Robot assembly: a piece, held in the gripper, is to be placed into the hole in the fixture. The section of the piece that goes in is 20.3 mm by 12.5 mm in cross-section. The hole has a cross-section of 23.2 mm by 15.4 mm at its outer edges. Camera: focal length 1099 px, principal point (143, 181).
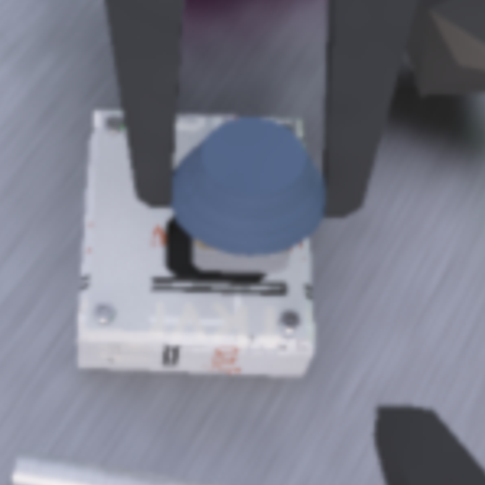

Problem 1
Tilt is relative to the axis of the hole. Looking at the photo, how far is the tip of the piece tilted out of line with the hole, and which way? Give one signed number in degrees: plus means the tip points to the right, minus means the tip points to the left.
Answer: 3°
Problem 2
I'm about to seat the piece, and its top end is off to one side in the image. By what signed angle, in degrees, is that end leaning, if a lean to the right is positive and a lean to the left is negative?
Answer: -3°
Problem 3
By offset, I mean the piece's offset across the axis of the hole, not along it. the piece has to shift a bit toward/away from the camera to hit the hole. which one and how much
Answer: away, 3 mm
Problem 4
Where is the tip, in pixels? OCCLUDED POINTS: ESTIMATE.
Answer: (240, 247)
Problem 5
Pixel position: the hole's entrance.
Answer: (217, 246)
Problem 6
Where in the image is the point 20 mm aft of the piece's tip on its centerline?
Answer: (246, 200)
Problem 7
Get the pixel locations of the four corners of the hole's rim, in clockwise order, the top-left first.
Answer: (167, 214), (268, 218), (270, 280), (165, 275)
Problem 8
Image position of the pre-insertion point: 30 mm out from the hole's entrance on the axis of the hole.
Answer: (231, 181)
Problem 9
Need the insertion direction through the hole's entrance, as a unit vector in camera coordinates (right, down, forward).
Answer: [-0.03, 0.49, 0.87]
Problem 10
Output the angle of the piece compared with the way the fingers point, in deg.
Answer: 66
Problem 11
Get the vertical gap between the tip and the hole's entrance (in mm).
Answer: 8
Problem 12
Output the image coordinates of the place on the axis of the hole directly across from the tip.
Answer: (221, 231)
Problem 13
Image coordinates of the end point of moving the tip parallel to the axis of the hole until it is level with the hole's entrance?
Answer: (236, 261)
